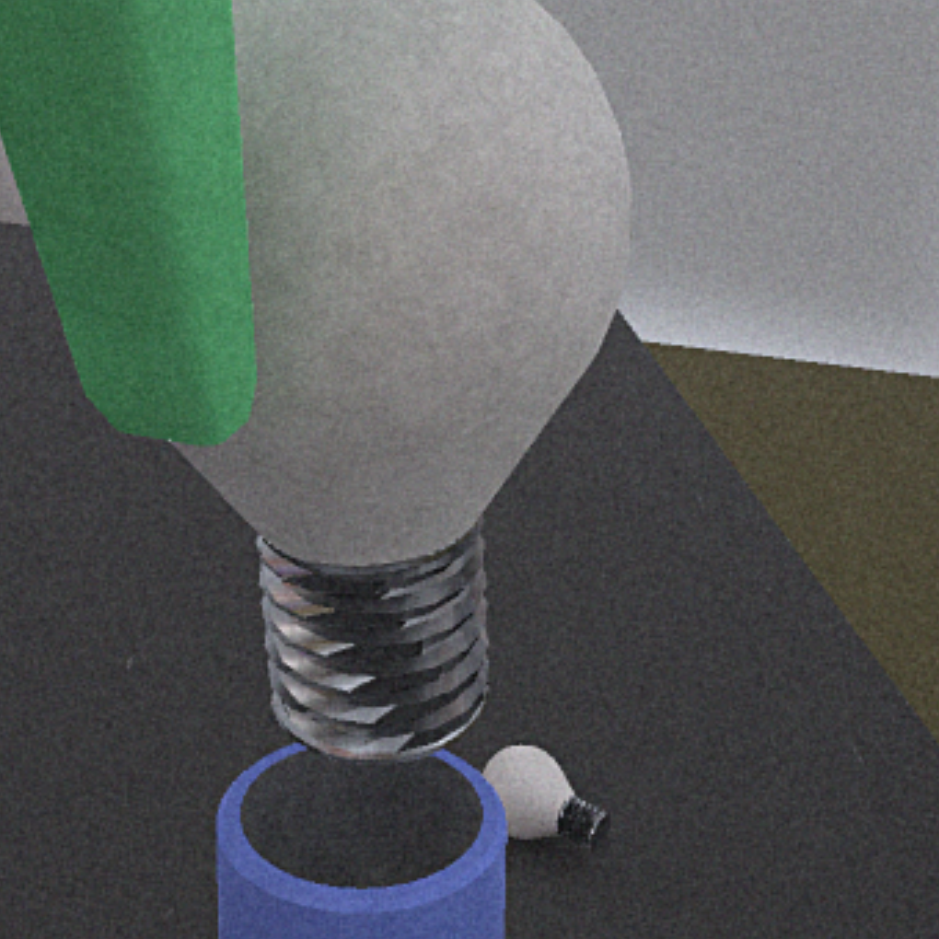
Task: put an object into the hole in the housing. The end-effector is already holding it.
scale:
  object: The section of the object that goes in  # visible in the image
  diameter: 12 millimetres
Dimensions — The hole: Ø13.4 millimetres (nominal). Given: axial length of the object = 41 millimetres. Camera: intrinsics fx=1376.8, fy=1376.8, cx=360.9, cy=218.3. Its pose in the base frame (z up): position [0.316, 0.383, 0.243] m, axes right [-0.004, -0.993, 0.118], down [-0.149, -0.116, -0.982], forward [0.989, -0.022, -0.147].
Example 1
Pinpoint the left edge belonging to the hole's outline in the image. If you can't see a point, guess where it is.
[240, 808]

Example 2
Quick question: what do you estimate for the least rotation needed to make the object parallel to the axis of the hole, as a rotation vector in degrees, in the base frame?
[4, 8, -1]

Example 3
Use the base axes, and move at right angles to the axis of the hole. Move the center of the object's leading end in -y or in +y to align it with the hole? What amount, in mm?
1.1 mm +y

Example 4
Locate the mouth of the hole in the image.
[361, 808]

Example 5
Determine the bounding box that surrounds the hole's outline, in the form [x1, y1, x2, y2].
[239, 741, 482, 887]

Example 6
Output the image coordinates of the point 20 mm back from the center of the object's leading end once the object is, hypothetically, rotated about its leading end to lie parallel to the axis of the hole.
[382, 339]

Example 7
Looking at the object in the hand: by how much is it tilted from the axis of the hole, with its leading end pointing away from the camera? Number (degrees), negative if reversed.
8

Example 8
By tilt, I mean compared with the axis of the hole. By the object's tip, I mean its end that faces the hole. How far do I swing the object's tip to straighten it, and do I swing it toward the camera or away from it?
8°, toward the camera

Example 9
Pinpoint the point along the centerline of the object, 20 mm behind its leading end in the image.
[357, 359]

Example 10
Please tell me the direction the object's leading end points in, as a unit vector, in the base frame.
[0.17, -0.18, -0.97]

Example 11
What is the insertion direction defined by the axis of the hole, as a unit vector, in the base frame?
[0.03, -0.12, -0.99]

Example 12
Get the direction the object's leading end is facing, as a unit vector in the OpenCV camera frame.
[0.06, 0.95, 0.31]

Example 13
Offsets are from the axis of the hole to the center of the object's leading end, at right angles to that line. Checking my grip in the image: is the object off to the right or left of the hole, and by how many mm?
Right, 1.1 mm

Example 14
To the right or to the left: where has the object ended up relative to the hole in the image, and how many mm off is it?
To the right, 1.1 mm

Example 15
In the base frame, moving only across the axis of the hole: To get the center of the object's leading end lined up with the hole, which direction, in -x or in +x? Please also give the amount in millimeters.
0.3 mm -x

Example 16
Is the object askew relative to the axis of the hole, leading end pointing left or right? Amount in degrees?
4° right

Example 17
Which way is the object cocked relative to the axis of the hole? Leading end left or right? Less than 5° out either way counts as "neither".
neither

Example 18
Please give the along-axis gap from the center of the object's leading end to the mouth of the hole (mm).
6.6

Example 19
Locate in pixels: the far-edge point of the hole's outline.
[362, 741]

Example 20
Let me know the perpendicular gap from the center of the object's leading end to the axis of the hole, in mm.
1.1
